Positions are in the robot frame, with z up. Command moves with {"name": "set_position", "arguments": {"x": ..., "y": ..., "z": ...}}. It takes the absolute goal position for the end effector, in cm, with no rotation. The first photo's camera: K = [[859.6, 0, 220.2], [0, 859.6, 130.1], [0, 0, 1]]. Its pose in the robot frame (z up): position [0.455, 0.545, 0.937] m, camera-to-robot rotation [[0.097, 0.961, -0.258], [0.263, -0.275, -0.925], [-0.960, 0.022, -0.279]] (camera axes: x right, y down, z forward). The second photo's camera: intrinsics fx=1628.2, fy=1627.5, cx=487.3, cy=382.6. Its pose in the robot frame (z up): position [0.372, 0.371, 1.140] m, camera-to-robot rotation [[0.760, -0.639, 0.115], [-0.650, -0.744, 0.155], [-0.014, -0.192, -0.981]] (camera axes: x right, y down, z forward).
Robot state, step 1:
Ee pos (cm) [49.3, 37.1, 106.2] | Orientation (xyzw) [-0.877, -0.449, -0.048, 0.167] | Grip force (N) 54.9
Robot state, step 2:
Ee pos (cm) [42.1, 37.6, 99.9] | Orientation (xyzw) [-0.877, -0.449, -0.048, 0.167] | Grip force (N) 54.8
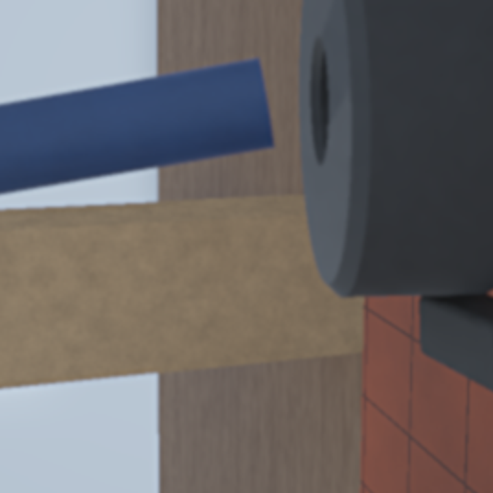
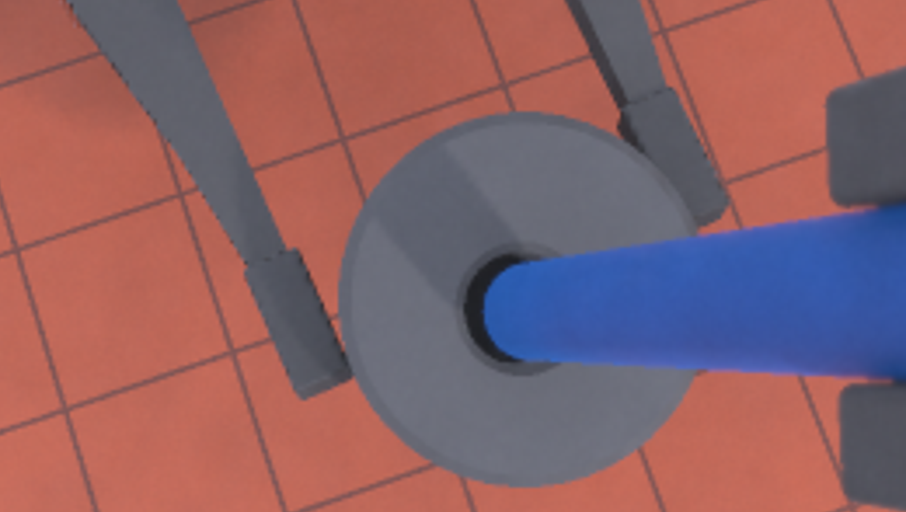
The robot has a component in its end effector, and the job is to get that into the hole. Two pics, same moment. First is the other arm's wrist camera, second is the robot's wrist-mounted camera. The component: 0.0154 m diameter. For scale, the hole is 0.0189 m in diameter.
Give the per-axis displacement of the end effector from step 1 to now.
[-7.2, 0.5, -6.3]
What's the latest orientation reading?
[-0.877, -0.449, -0.048, 0.167]
